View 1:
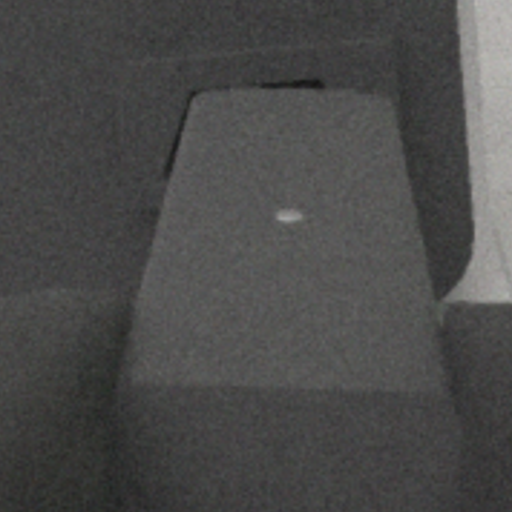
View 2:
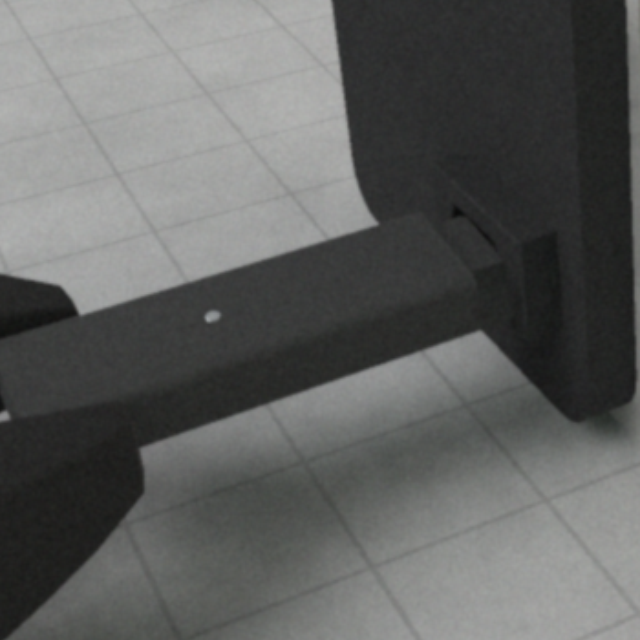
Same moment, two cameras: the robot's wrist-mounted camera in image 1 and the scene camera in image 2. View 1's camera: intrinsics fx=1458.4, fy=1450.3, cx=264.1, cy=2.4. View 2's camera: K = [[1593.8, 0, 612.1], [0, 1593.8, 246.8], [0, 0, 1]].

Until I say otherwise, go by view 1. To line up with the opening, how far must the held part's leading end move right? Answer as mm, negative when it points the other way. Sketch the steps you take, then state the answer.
Tip at [291, 124], opening at [260, 127]
Gap along the axis ≈ 0.2 mm
Pushed straight in, it lands at [291, 123]
Its miss has a component of 31.0 px right
Scale that way ≈ 9.25 px/mm
Offset = 31.0 / 9.25 = 3.4 mm
Answer: -3.4
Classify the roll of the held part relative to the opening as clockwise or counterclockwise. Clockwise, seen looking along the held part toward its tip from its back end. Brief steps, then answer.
Across its tip, its midline runs from [202, 121] to [380, 126]
Matched to the opening, that would run from [203, 132] to [380, 116]
So it's rolled about 7° clockwise
Answer: clockwise
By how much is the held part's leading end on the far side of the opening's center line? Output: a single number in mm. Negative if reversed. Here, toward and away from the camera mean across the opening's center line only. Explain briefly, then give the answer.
View 1: tip at [291, 124], opening at [260, 127]
View 2: tip at [485, 258], opening at [476, 249]
Let g be the gap along the axis, d the offset away from view 1's camera, and s the offset to the right in view 1
s ≈ 3.3 mm
In view 1 it looks -0.6 mm out along the axis: 0.29 g + 0.96 d - 0.03 s = -0.6
In view 2 it looks -0.8 mm out along the axis: 0.94 g + 0.23 d - 0.26 s = -0.8
Solving: g = 0.2 mm, d = -0.6 mm
Answer: -0.6
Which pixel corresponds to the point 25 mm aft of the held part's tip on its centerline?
[289, 203]
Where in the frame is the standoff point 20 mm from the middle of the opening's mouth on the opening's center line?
[254, 188]
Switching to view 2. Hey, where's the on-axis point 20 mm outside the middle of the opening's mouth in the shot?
[357, 287]
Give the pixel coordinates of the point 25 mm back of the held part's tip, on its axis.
[333, 308]
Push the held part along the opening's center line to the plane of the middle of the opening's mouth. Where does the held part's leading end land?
[486, 258]
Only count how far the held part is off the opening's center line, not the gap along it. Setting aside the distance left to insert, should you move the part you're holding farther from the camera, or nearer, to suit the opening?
Farther
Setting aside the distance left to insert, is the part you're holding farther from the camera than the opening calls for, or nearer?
Nearer
